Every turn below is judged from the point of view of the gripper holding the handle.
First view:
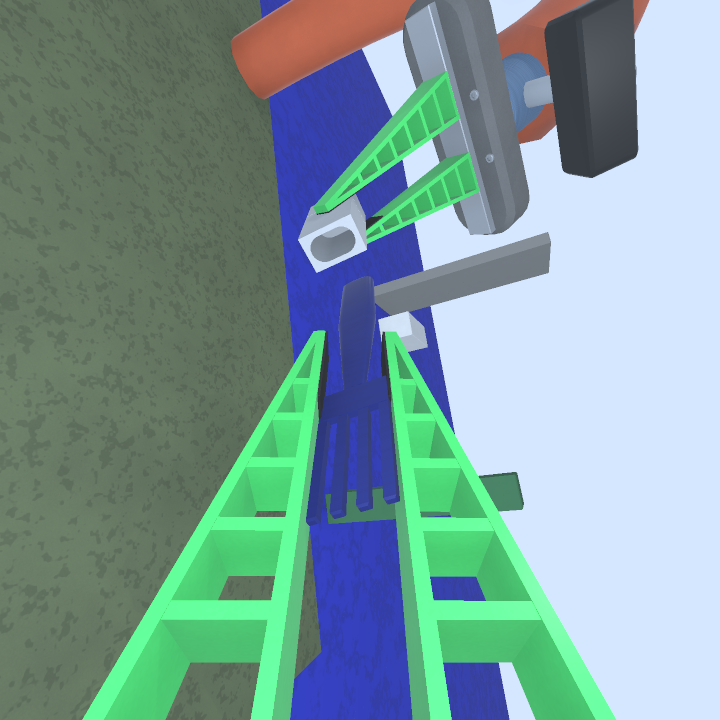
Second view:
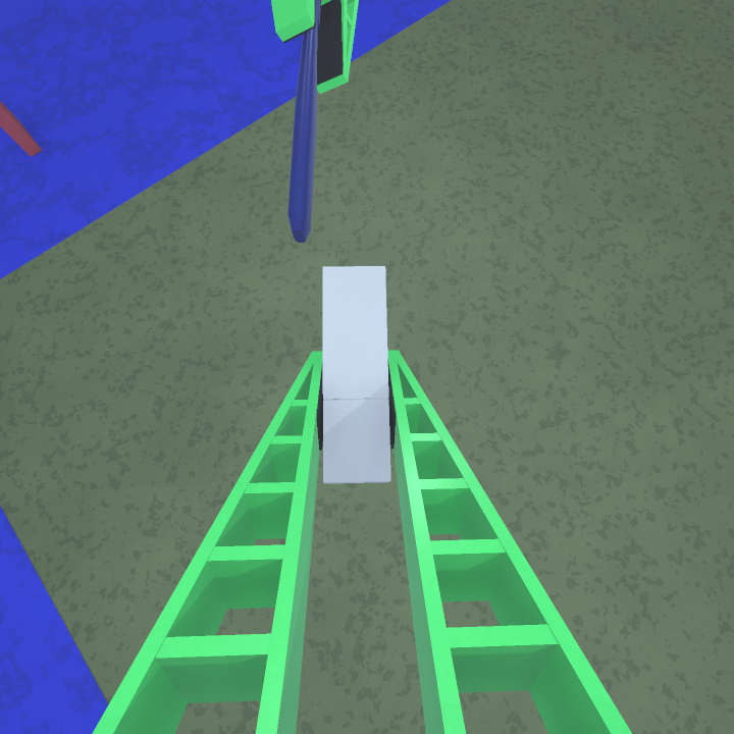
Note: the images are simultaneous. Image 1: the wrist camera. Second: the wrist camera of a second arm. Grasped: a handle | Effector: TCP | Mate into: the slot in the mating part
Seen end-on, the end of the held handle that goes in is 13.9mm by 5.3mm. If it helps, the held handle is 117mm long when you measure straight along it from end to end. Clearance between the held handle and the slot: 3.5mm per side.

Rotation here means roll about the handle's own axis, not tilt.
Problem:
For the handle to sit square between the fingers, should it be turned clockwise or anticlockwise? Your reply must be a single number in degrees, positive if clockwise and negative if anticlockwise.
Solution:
24
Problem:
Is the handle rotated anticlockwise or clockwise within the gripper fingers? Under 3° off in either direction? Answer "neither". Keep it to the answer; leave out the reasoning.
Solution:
Anticlockwise
